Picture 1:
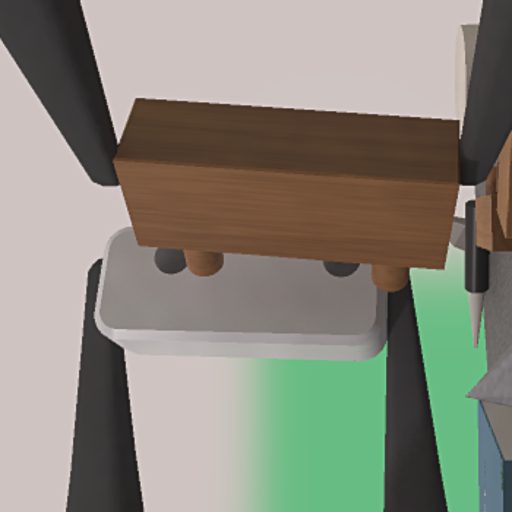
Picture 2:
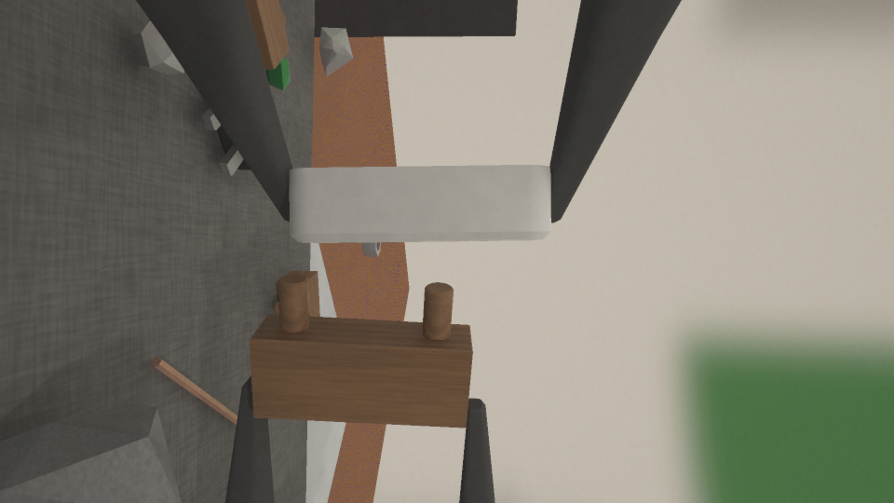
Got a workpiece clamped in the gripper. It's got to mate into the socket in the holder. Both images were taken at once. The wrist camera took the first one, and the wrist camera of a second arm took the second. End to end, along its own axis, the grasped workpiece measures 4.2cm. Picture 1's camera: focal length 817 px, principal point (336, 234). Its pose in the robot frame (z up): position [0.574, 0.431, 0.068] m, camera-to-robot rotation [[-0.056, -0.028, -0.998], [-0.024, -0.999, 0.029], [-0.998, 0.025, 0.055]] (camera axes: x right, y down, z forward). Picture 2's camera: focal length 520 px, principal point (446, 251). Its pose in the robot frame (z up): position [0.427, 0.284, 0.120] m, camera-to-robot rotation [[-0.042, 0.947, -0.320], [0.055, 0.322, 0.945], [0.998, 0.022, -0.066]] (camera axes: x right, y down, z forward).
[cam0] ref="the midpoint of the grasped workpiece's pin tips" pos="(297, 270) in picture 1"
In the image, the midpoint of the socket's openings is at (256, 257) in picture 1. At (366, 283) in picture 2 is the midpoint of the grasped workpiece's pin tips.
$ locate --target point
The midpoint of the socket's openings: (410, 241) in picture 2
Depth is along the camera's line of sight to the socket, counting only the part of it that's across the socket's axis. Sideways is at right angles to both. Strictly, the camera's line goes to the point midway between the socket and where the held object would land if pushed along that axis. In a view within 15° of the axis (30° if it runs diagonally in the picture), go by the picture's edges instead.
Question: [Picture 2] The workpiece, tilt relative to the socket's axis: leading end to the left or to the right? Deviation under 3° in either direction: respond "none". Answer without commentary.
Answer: none
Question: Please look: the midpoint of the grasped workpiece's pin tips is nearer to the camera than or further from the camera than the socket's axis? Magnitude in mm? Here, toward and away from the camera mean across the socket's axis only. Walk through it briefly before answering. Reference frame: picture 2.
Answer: Picture 2: leading end at (366, 283), socket at (410, 241)
Picture 1: leading end at (297, 270), socket at (256, 257)
Let g be the gap along the axis, d the offset away from picture 2's camera, and s the offset to the right in picture 2
s ≈ -13.1 mm
In picture 2 it looks 11.8 mm out along the axis: 1.0 g + 0.01 d = 11.8
In picture 1 it looks -7.1 mm out along the axis: 0.37 g + 0.72 d + 0.59 s = -7.1
Solving: g = 11.9 mm, d = -5.2 mm
So: 5.2 mm nearer
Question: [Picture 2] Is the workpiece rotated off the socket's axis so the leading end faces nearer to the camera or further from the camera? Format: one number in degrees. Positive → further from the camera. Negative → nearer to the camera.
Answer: -19
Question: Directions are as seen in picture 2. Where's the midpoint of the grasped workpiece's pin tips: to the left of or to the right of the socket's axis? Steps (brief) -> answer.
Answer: Leading end at (366, 283), socket at (410, 241)
Gap along the axis ≈ 11.9 mm
Pushed straight in, it lands at (366, 241)
Its miss has a component of 44.4 px to the left
Scale that way ≈ 3.4 px/mm
Offset = 44.4 / 3.4 = 13.1 mm
So: left
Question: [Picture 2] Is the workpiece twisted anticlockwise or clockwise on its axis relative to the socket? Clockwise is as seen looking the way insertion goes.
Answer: clockwise
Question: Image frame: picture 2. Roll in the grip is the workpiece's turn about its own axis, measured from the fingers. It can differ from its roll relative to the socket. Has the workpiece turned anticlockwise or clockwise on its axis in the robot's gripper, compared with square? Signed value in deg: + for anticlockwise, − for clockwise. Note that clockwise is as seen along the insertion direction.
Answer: -6
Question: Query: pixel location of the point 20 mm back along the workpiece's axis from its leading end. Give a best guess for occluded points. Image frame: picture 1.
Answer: (294, 214)
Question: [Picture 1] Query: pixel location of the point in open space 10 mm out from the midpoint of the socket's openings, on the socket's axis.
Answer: (248, 243)
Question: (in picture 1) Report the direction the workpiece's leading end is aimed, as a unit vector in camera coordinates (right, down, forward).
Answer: [-0.01, 0.62, 0.78]
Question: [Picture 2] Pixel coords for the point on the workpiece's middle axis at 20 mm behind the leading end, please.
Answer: (365, 344)
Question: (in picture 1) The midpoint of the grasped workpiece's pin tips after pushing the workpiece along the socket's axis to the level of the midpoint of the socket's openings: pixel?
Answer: (304, 285)
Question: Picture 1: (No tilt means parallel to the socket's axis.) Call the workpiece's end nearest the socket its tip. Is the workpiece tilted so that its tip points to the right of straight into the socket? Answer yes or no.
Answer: no
